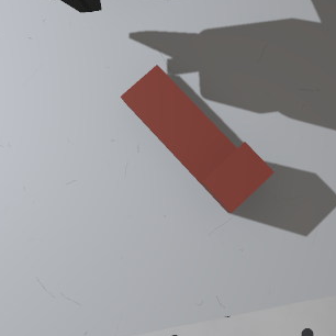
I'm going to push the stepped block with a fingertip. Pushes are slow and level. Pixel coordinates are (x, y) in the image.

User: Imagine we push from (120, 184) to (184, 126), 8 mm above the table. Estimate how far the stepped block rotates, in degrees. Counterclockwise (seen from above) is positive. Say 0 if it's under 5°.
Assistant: -27
